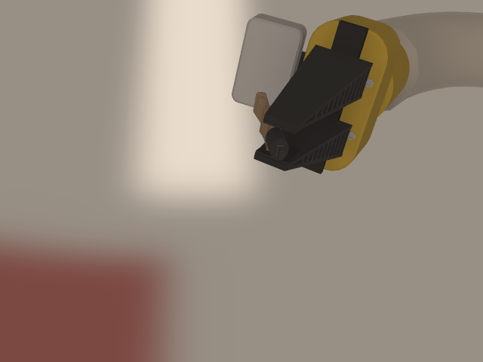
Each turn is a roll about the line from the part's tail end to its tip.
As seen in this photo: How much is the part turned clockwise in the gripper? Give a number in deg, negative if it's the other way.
-3.7
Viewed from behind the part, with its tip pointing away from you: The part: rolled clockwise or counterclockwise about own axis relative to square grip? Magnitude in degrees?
Clockwise, 3.7°
